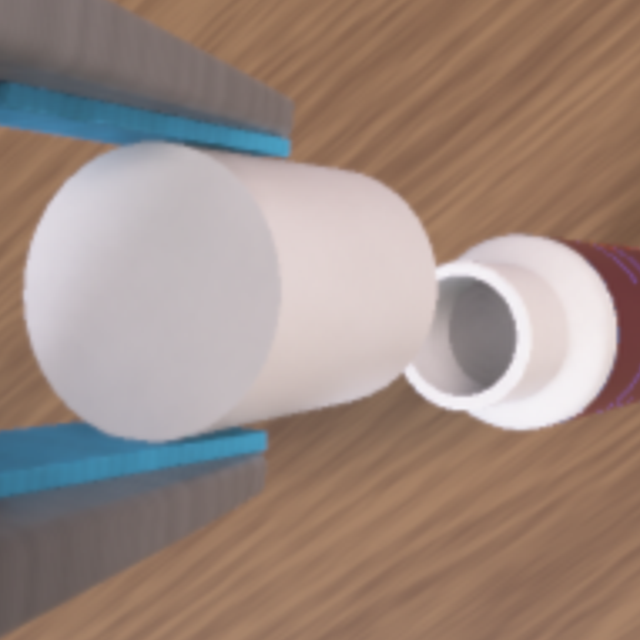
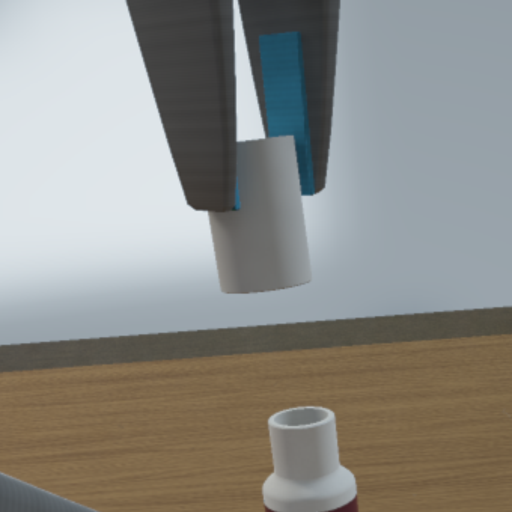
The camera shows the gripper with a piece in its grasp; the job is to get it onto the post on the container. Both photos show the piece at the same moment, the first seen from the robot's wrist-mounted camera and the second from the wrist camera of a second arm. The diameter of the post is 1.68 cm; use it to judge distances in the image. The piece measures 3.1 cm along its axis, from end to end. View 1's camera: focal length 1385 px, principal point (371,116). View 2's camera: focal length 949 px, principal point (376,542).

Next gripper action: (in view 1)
Tilt the piece's rear end 3° away from the viewer, pivoting on its leading end. Shift the piece 5.5 mm toward the bottom of the picture and 1.1 mm away from the viewer. Then guide it straight on.
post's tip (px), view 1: (460,335)
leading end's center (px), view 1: (329,284)
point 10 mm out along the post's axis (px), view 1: (424,338)
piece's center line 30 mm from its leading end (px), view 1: (155,289)
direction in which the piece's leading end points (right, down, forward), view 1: [0.39, 0.10, 0.92]
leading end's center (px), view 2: (266,285)
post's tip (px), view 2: (301,416)
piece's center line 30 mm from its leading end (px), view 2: (245,146)
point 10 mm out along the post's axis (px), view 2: (296,378)
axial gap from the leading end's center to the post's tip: 33.7 mm
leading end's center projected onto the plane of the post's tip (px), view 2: (283,423)
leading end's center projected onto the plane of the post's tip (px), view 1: (467,286)
